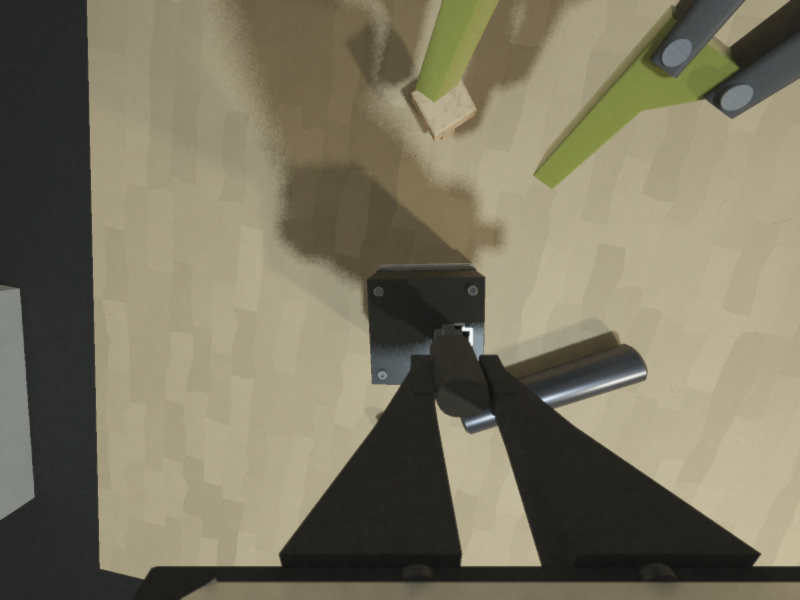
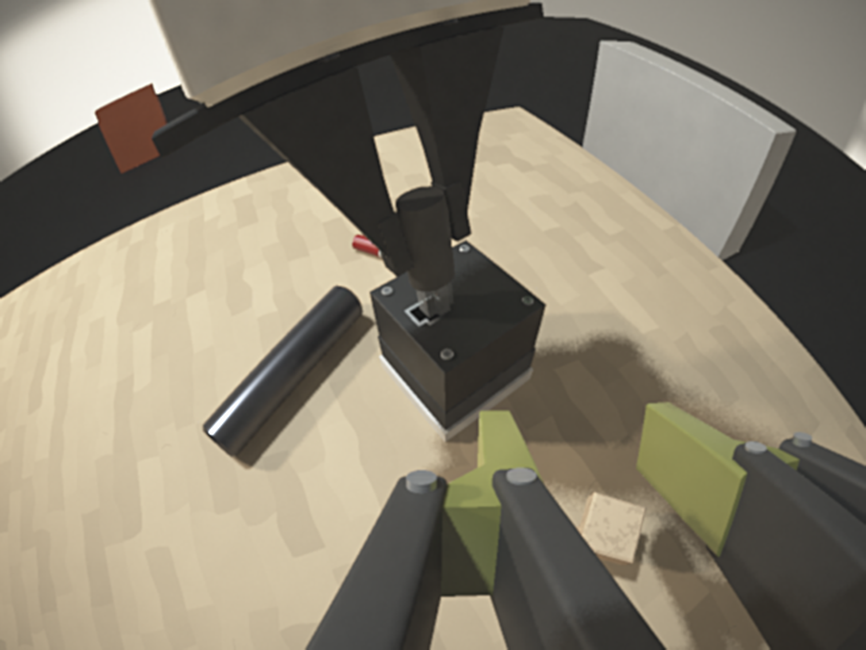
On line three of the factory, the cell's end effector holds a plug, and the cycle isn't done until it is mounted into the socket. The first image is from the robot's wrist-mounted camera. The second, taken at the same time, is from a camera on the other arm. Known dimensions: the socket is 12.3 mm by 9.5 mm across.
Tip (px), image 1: [447, 335]
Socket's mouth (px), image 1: [455, 338]
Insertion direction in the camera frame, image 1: [0.08, -0.19, 0.98]
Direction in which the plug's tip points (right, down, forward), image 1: [0.04, -0.28, 0.96]
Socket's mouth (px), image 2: [426, 309]
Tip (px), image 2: [436, 305]
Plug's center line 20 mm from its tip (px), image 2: [430, 267]
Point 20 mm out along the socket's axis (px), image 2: [424, 272]
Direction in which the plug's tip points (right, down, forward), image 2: [0.12, 0.65, 0.75]
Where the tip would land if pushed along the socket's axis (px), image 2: [436, 306]
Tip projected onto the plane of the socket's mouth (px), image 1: [447, 335]

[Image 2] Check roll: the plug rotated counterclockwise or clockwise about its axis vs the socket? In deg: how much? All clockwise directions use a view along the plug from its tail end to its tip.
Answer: 2.0° clockwise

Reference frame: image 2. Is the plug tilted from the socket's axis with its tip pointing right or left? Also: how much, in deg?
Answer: 4.7° right

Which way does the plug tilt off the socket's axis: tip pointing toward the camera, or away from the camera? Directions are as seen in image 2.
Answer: Toward

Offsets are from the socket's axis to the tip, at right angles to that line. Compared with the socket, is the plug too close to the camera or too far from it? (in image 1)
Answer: Too close

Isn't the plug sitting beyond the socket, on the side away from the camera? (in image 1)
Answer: No
